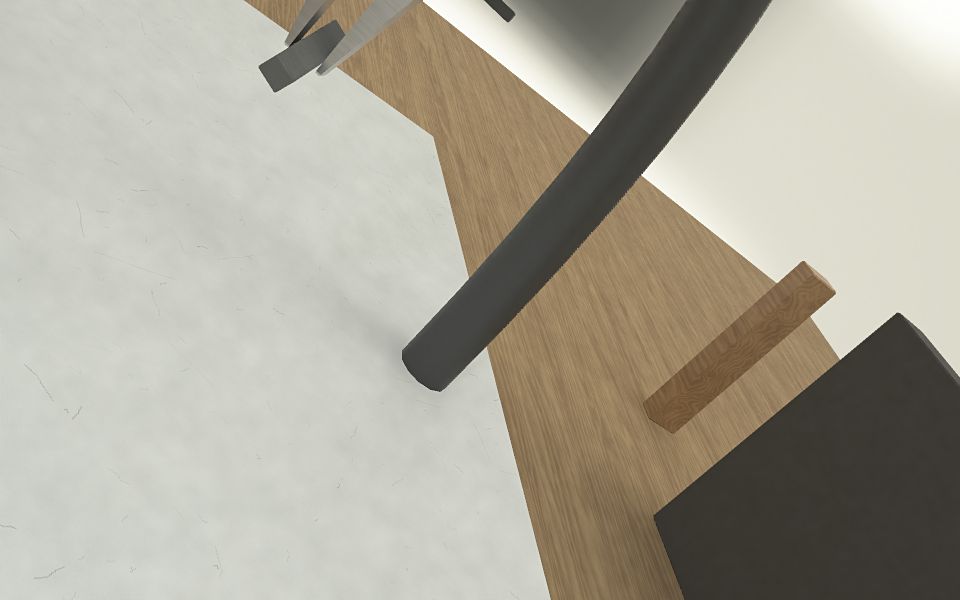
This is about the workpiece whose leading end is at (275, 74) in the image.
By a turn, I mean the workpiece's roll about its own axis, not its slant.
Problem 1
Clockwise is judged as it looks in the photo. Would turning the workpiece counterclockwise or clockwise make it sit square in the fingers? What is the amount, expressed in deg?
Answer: 20° counterclockwise
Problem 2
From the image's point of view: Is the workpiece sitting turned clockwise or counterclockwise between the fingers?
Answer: clockwise
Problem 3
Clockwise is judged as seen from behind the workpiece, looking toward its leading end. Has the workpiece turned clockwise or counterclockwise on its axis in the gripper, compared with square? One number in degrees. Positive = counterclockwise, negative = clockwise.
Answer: 20
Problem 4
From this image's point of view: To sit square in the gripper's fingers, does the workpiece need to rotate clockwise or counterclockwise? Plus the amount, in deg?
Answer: 20° counterclockwise
